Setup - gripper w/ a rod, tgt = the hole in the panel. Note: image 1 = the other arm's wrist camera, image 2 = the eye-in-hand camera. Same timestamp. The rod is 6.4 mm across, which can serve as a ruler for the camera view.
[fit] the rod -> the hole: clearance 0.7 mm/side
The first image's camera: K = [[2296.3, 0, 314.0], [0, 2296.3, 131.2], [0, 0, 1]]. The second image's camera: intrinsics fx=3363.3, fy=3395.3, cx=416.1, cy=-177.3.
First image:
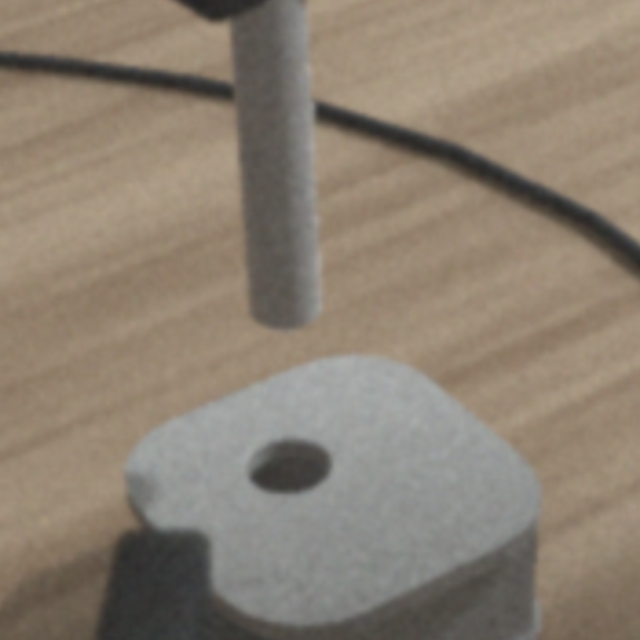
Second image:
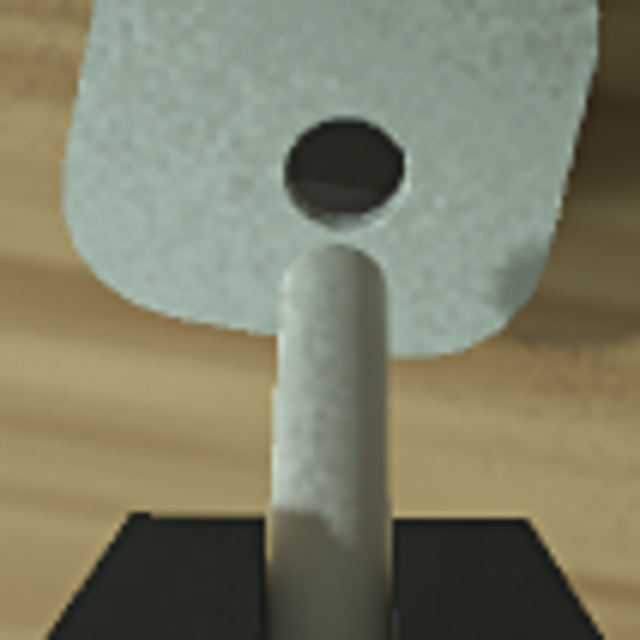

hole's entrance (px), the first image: (287, 465)
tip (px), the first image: (285, 316)
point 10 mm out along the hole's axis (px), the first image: (282, 377)
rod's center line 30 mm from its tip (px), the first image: (267, 14)
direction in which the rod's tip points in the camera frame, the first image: [0.04, 0.86, 0.51]
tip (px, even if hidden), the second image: (334, 287)
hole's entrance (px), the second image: (346, 175)
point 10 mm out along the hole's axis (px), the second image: (346, 242)
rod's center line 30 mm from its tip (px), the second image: (329, 549)
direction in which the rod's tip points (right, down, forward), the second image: [-0.01, -0.32, 0.95]
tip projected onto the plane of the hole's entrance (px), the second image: (337, 171)
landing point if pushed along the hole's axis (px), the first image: (294, 463)
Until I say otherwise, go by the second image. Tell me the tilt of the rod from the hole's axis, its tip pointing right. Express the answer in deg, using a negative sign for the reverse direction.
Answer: 0.0
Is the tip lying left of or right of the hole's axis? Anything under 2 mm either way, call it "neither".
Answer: neither
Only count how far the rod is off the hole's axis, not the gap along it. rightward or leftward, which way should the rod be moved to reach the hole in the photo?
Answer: rightward
